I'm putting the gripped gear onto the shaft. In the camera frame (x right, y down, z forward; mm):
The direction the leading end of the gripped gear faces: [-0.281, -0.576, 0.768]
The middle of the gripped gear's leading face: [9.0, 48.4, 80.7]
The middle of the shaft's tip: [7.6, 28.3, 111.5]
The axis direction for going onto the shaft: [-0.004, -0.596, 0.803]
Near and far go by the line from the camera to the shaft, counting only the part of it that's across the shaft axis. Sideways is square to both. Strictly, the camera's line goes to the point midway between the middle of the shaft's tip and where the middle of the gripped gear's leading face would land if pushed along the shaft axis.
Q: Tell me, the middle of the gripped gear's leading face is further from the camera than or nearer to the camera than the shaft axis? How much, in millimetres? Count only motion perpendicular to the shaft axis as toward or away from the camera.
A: 2.1 mm nearer
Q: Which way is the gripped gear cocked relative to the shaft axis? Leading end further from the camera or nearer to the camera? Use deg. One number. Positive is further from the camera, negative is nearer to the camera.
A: -2
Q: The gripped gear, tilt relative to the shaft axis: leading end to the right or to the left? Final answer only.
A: Left
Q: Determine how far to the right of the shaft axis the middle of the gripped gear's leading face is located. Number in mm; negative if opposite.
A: 1.5
